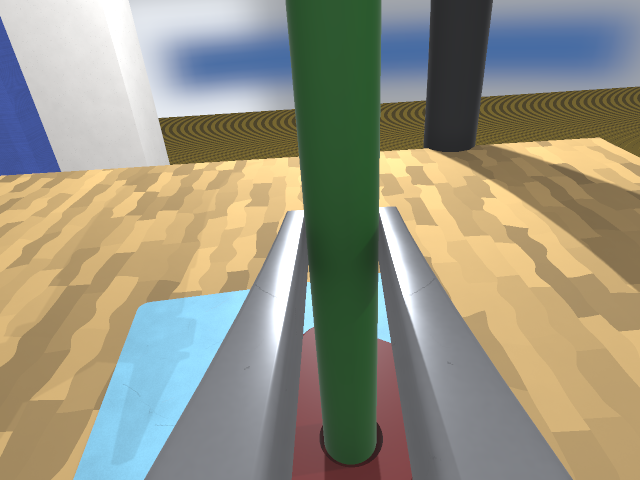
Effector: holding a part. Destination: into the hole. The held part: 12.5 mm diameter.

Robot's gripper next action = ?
Move the part 1.4 mm further from the camera. Then guide it straight in.
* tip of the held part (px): (350, 439)
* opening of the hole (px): (350, 436)
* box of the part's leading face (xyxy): [324, 417, 376, 464]
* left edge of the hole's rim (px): (319, 437)
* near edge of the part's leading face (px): (351, 464)
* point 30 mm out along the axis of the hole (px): (347, 346)
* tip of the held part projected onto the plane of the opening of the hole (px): (350, 442)
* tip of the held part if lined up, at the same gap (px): (350, 434)
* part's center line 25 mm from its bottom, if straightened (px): (347, 365)
